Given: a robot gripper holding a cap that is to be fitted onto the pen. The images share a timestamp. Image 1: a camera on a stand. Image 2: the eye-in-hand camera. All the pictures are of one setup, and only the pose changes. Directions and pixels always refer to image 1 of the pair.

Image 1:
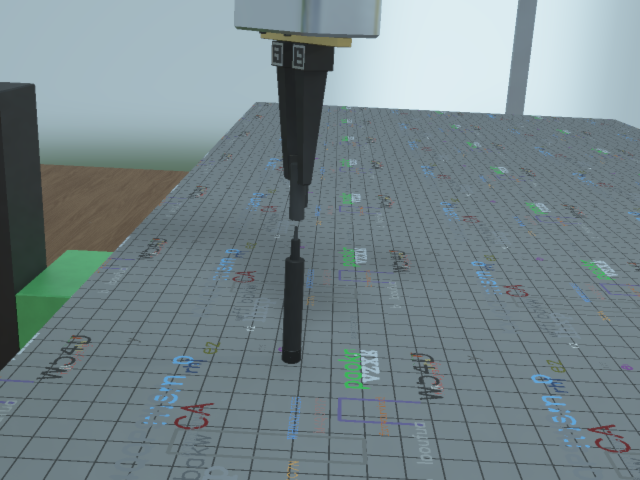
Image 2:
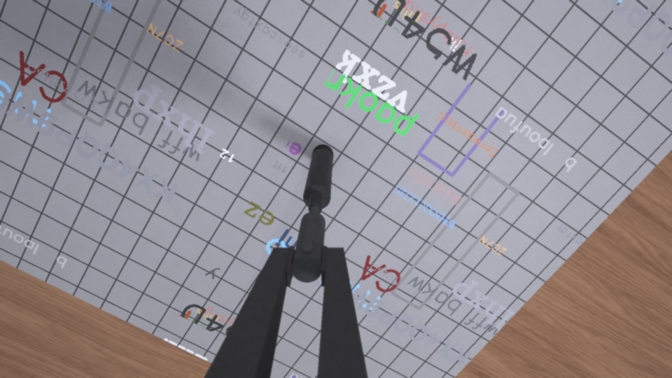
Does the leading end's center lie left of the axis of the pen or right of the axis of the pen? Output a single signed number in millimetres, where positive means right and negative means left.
0.0

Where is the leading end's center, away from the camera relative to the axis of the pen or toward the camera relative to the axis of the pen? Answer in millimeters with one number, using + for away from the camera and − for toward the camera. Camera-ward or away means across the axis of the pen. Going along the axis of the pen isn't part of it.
0.0

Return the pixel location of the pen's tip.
(296,226)

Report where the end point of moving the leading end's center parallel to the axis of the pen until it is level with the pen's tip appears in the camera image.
(296,226)

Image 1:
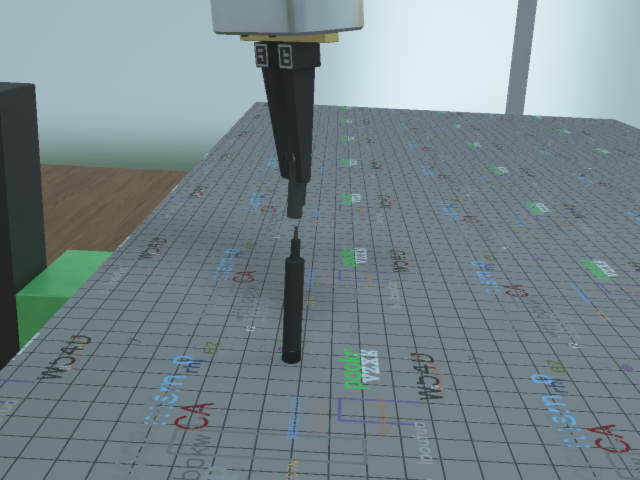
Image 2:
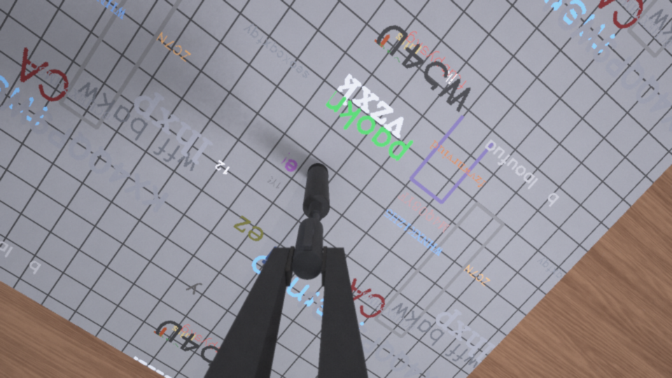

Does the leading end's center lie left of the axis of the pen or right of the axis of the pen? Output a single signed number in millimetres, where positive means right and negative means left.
-1.5

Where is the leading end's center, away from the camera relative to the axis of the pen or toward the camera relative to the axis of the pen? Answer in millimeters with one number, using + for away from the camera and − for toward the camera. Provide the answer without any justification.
1.3

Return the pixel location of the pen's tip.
(296,226)

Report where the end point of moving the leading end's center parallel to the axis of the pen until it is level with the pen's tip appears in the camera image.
(294,225)

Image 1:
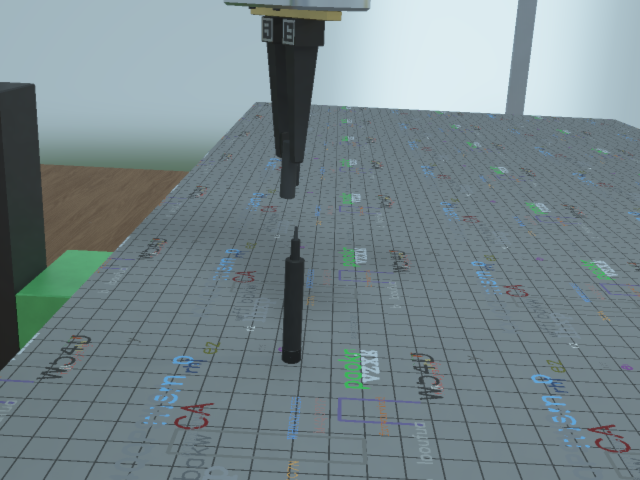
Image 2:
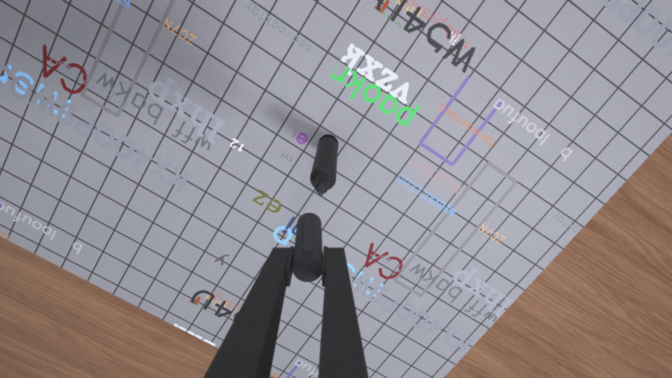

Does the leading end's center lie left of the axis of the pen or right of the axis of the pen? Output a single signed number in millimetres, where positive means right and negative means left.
-7.3

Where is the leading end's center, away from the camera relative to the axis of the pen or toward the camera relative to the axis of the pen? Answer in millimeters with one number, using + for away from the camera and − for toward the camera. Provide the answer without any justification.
0.4

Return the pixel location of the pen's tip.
(296,226)

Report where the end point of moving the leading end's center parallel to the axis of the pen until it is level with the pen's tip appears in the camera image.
(286,226)

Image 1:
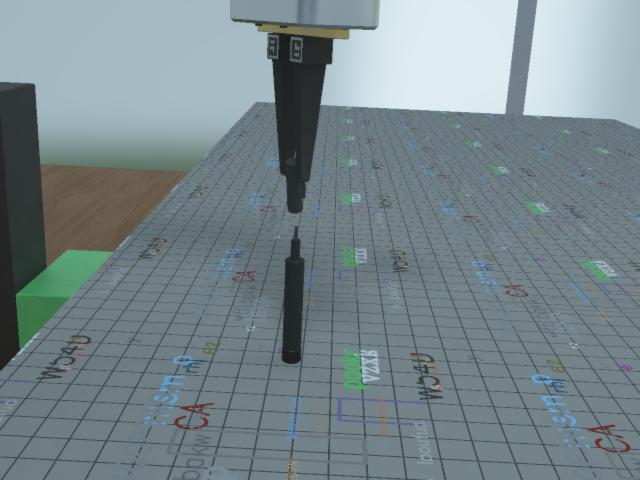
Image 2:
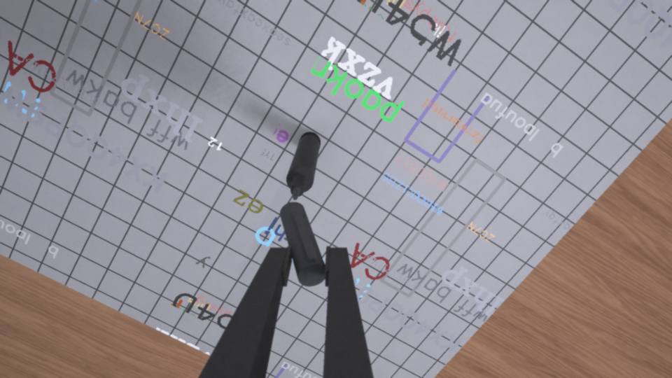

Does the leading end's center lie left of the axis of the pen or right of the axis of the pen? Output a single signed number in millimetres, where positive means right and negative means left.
-1.3

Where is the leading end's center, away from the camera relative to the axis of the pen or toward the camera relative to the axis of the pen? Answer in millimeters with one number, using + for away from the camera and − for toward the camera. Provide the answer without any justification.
-0.7

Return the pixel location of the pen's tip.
(296,226)

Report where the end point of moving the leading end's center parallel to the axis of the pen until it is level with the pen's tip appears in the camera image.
(294,226)

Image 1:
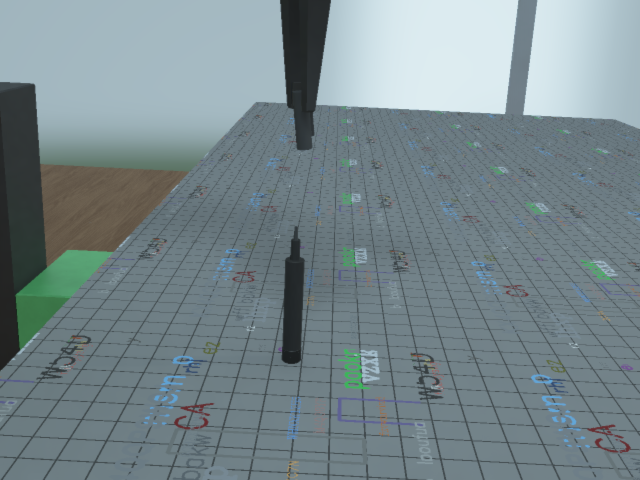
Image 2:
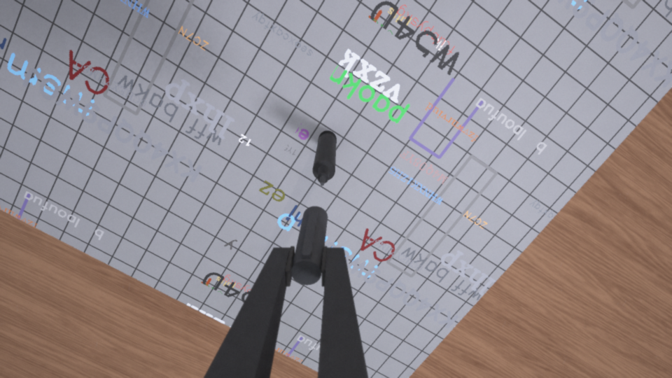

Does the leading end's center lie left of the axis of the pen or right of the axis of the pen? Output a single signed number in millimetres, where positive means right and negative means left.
3.8

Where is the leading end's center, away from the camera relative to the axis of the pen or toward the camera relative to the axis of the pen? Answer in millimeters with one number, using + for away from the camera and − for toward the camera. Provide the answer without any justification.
3.1

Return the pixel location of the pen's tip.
(296,226)

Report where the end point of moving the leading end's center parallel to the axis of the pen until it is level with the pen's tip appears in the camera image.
(301,225)
